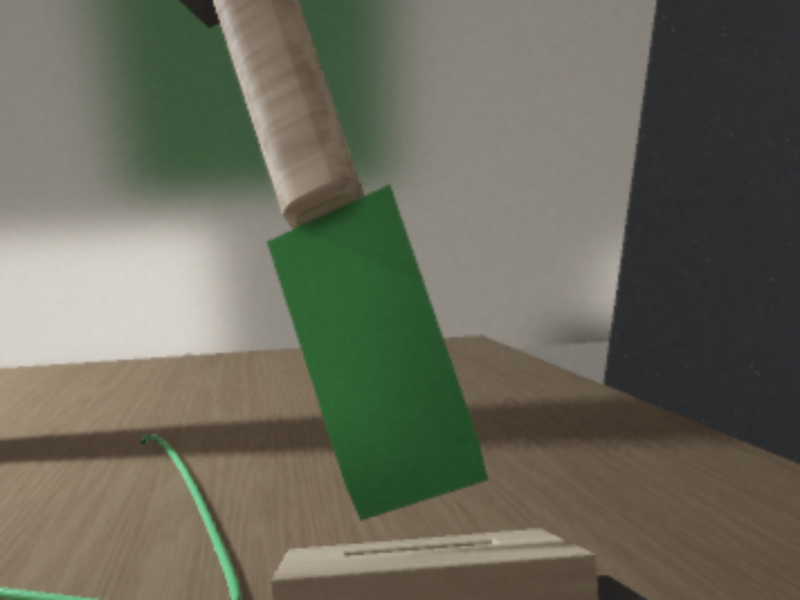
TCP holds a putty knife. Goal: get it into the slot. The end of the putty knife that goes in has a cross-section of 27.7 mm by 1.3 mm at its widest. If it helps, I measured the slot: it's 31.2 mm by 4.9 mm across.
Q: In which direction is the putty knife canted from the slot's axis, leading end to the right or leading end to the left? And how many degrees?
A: Right, 14°
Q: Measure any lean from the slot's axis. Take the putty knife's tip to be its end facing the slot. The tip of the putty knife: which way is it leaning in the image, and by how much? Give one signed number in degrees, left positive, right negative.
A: -14°
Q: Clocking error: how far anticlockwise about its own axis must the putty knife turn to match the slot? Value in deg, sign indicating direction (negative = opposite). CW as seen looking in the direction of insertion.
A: 12
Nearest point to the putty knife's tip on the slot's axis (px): (415, 498)
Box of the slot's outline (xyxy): [345, 539, 498, 555]
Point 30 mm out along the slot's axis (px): (408, 404)
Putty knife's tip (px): (422, 501)
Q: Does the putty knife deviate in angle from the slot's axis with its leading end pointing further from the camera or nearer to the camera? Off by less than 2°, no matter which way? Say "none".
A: Nearer
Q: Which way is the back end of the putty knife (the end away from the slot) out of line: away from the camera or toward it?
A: Away from the camera
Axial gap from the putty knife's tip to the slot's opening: 10 mm
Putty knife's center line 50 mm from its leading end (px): (345, 268)
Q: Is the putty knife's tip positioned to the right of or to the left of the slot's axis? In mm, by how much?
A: Right, 1 mm
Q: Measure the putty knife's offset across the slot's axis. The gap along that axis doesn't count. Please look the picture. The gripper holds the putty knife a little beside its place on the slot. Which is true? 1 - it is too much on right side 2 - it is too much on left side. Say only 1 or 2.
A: 1
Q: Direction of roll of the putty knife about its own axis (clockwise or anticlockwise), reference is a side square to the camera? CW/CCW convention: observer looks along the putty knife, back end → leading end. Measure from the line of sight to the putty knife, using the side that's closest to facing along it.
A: Clockwise
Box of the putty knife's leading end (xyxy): [362, 481, 486, 520]
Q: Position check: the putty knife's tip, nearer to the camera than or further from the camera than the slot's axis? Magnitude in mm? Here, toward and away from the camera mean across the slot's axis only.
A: Can't tell exactly from this view: somewhere between 10 mm nearer and 1 mm further. I'd look again from closer, or from another side.
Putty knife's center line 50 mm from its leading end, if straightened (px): (401, 242)
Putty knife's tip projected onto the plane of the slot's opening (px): (427, 553)
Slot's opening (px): (419, 547)
